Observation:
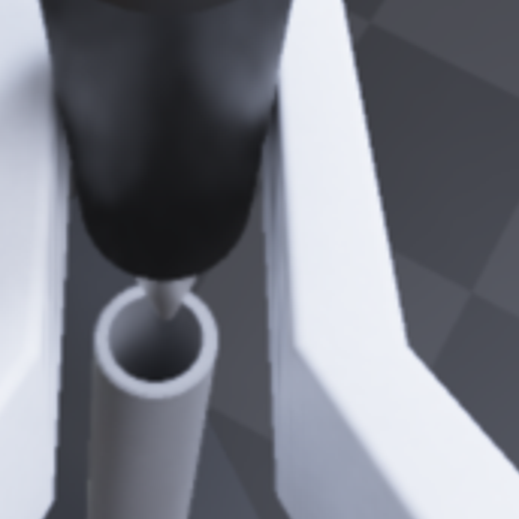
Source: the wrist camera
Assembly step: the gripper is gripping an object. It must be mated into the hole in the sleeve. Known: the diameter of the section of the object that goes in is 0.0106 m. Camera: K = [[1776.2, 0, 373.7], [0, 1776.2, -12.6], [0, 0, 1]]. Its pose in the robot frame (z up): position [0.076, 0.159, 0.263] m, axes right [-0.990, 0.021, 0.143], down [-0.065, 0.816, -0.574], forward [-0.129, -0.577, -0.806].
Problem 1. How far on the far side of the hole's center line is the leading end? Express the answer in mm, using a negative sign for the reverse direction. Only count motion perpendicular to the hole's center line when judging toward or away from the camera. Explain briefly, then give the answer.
Leading end at (166,310), hole at (155,338)
Gap along the axis ≈ 16.5 mm
Pushed straight in, it lands at (159,371)
Its miss has a component of 32.6 px nearer to the camera
Scale that way ≈ 8.03 px/mm
Offset = 32.6 / 8.03 = 4.1 mm
=> -4.1

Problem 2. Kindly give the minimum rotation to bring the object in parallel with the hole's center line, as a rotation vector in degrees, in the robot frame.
[16, -2, 0]

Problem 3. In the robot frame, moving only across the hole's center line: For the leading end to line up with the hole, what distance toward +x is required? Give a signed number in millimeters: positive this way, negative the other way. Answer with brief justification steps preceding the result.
Move to the right ≈ -0.8 mm, along [-1.00, 0.05, 0.00]
Move further from the camera ≈ 4.1 mm, along [-0.05, -1.00, 0.00]
x: -0.8 × -1.0 + 4.1 × -0.05 = 0.6 mm
=> 0.6

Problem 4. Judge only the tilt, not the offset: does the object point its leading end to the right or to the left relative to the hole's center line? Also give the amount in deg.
Right, 1 degree

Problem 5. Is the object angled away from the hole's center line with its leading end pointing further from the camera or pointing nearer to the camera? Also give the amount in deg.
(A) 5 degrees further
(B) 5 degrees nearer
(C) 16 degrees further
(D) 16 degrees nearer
C

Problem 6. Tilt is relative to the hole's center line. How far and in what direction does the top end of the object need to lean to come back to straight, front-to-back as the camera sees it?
16° away from the camera

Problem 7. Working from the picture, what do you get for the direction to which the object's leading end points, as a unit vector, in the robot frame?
[-0.03, -0.27, -0.96]

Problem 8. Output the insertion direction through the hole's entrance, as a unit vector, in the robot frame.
[0.00, 0.00, -1.00]

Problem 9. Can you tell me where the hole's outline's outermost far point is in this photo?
(160,294)

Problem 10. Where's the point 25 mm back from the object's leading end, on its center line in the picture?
(166,266)

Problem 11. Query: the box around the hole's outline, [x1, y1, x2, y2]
[107, 294, 203, 383]

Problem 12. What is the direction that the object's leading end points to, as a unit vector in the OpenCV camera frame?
[-0.11, 0.34, 0.94]

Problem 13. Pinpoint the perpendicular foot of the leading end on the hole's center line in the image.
(162,275)

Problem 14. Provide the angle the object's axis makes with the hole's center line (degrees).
16 degrees
